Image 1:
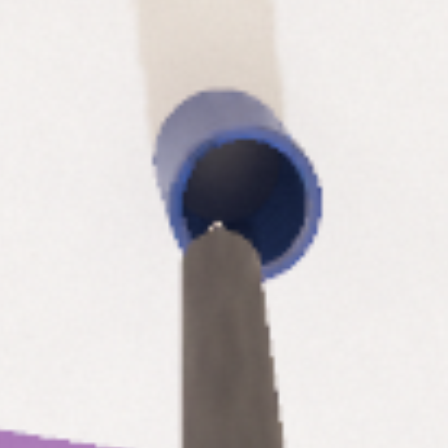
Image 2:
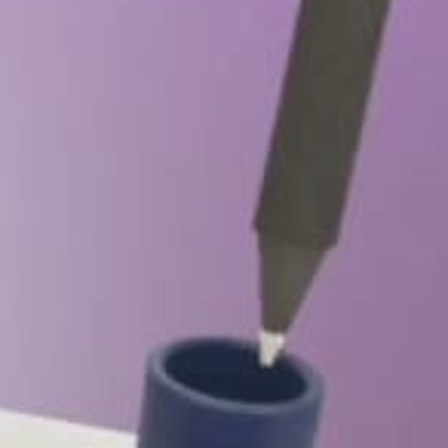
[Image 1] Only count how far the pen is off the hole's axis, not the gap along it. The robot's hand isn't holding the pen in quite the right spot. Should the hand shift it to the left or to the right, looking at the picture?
It should shift it to the right.

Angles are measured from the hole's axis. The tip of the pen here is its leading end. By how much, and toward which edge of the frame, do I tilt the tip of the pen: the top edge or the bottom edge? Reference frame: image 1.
7° toward the bottom edge

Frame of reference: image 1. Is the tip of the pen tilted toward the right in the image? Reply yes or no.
yes

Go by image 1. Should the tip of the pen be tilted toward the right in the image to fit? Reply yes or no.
no

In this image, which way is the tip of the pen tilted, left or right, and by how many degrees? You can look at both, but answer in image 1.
Right, 4 degrees

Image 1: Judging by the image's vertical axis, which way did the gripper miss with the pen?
Down

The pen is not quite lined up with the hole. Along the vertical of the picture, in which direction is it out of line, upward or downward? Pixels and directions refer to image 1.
Downward

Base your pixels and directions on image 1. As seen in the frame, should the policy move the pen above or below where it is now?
Above
